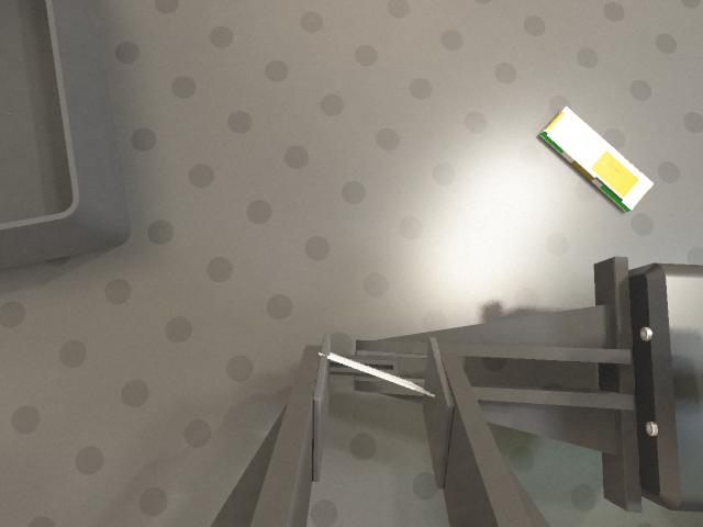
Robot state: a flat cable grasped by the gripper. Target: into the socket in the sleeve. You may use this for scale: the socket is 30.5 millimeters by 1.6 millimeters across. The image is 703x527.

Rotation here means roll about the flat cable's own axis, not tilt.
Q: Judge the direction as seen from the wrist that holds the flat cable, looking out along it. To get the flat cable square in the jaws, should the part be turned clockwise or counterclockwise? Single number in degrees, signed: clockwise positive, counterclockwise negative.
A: -17
